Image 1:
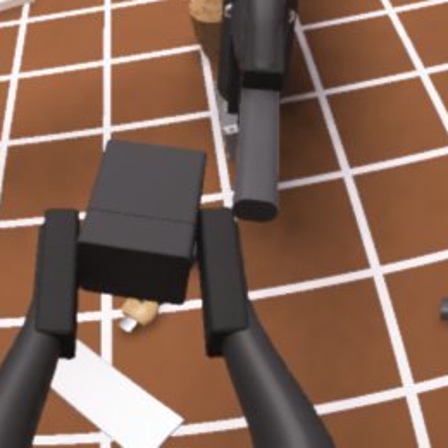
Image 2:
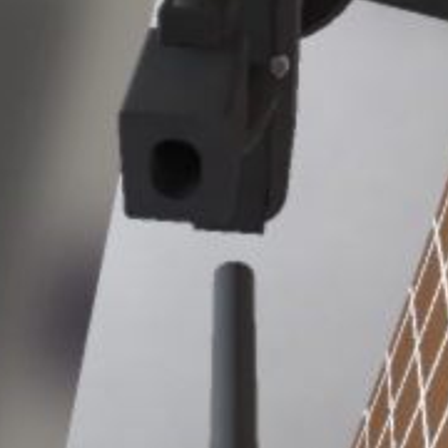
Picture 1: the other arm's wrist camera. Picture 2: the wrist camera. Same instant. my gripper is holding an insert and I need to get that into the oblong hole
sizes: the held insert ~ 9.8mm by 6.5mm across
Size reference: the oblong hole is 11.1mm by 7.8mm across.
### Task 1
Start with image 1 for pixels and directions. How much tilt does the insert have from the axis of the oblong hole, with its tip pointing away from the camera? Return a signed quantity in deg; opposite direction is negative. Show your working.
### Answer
Tip at [254, 210]
30 mm back along its center line: [259, 123]
If it were straight, that would be at [261, 114]
The difference has a component of 9.5 px away from the camera
At about 3.02 px/mm, that's 9.5 / 3.02 = 3.1 mm
Its back end leans asin(3.1 / 30) = 6° that way, so its tip points towards the camera
Final answer: -6
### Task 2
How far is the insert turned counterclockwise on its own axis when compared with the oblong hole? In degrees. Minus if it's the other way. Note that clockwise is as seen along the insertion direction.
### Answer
2
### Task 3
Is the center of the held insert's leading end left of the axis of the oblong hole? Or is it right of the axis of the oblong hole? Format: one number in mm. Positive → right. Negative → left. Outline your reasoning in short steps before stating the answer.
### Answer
Tip at [254, 210], oblong hole at [155, 172]
Gap along the axis ≈ 0.5 mm
Pushed straight in, it lands at [254, 212]
Its miss has a component of 104.4 px right
Scale that way ≈ 4.88 px/mm
Offset = 104.4 / 4.88 = 21.4 mm
Final answer: 21.4
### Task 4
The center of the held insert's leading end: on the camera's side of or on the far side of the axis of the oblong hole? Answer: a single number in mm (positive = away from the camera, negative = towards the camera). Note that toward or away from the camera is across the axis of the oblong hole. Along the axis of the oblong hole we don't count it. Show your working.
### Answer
Image 1: tip at [254, 210], oblong hole at [155, 172]
Image 2: tip at [234, 284], oblong hole at [175, 170]
Let g be the gap along the axis, d the offset away from image 1's camera, and s the offset to the right in image 1
s ≈ 21.4 mm
In image 1 it looks -3.9 mm out along the axis: 0.75 g - 0.66 d + 0.06 s = -3.9
In image 2 it looks 13.4 mm across the axis (right is positive): 0.97 d + 0.23 s = 13.4
Solving: g = 0.8 mm, d = 8.7 mm
Final answer: 8.7
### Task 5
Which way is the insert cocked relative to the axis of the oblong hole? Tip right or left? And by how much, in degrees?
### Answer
0°
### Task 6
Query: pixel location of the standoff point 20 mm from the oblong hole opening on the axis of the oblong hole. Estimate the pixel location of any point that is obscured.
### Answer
[169, 106]
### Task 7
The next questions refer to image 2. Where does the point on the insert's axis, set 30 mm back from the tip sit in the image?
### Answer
[234, 428]
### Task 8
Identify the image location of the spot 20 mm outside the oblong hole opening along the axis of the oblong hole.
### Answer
[153, 258]
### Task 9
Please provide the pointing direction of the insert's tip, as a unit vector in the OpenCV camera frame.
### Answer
[0.02, -0.50, 0.86]
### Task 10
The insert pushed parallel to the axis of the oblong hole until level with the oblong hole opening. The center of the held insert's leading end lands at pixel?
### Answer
[234, 282]
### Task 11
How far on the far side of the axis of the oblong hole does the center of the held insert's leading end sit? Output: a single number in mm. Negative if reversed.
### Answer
19.6
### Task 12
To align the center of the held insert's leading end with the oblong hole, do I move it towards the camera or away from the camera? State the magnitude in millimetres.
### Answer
Towards, 19.6 mm
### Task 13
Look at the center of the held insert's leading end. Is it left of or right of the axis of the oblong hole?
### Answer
Right
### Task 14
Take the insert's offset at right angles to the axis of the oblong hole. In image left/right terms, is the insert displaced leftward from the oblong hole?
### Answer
No
